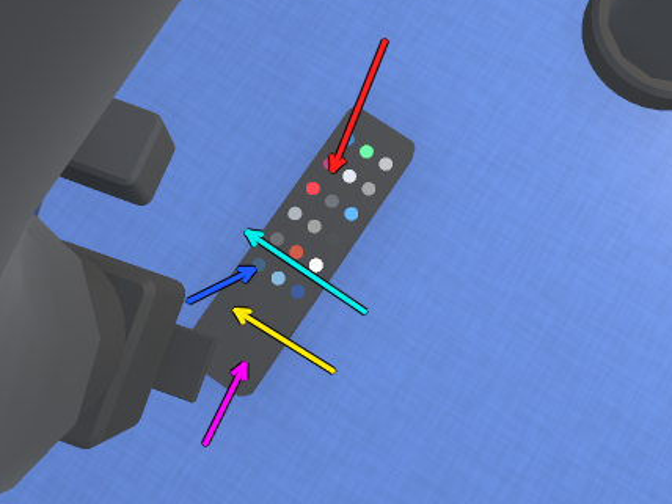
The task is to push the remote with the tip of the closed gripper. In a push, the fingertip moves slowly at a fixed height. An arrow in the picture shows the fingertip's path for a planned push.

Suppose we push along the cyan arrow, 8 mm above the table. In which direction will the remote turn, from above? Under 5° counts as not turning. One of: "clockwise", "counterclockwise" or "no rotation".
clockwise
